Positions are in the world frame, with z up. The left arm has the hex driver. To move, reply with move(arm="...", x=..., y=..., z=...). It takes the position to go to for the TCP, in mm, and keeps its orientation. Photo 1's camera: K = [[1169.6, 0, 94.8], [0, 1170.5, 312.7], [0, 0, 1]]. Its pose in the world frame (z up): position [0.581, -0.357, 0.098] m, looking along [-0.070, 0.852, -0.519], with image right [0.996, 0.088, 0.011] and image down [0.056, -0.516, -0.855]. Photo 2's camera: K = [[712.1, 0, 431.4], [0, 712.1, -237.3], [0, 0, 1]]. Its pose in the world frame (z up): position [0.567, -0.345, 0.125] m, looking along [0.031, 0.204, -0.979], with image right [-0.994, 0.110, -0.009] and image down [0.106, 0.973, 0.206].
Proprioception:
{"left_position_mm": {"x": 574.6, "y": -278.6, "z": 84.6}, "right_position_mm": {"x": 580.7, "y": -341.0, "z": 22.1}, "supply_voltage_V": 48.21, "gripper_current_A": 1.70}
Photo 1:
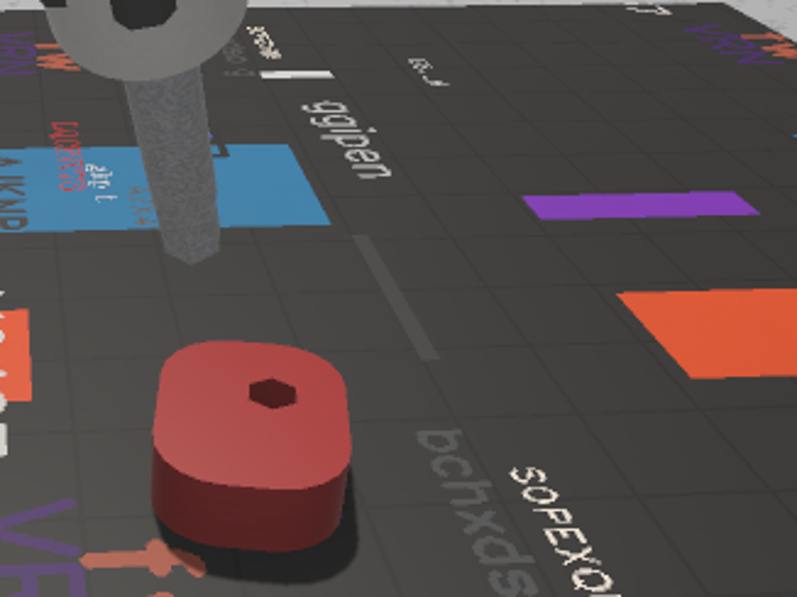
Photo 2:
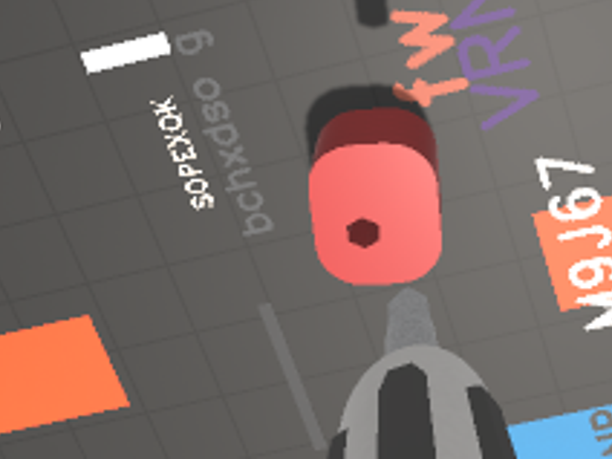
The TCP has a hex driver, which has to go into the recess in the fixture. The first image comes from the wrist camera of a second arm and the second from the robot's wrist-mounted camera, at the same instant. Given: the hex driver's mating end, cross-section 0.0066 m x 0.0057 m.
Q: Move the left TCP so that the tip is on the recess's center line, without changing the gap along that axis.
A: move(arm="left", x=586.4, y=-263.2, z=84.6)
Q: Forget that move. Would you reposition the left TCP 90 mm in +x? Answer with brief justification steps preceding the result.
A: Now at {"x": 574.6, "y": -278.6, "z": 84.6}
Move by {"x": 90.0, "y": 0.0, "z": 0.0}
x: 574.6 + 90.0 = 664.6
y: -278.6 + 0.0 = -278.6
z: 84.6 + 0.0 = 84.6
Answer: move(arm="left", x=664.6, y=-278.6, z=84.6)
